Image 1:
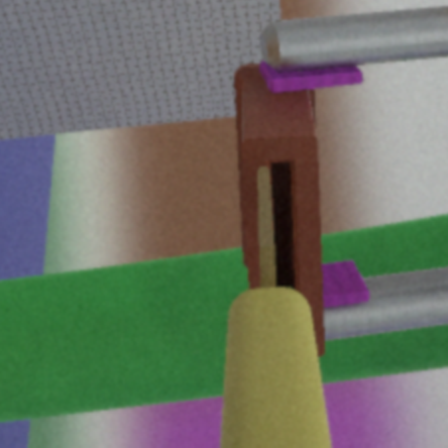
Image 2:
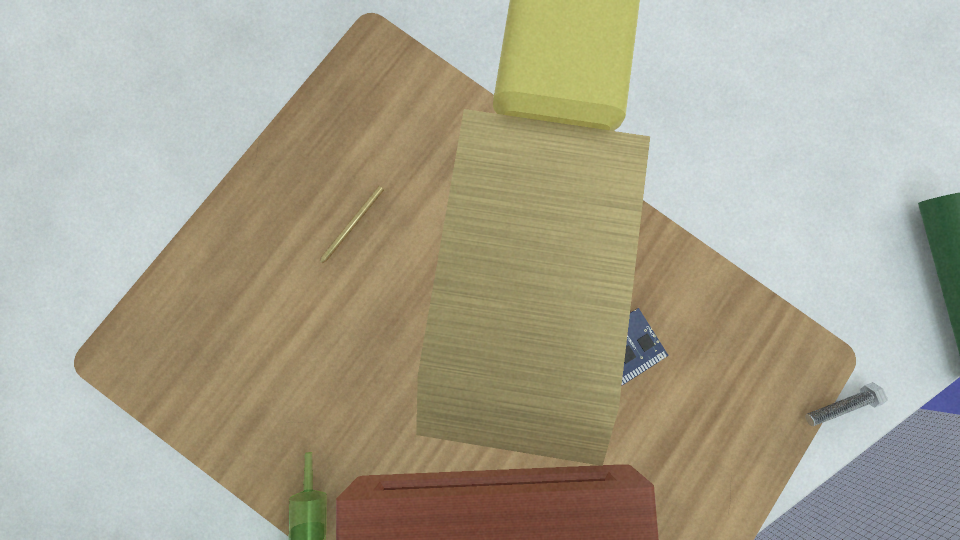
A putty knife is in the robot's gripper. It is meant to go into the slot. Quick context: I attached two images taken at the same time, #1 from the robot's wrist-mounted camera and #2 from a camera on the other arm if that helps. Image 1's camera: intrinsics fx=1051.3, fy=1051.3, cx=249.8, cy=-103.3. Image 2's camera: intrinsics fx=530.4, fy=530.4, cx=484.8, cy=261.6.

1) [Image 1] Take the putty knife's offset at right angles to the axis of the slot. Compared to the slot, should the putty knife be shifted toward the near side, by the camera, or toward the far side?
Toward the far side, 2 mm.
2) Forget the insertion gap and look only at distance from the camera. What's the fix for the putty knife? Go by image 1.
Move it away from the camera.
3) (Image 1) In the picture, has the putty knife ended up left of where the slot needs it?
Yes
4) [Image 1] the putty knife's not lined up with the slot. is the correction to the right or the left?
to the right
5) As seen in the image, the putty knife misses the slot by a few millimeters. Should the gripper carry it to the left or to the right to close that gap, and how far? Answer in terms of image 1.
To the right, 3 mm
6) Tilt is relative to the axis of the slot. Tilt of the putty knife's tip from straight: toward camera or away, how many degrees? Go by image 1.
Away, 11.4°
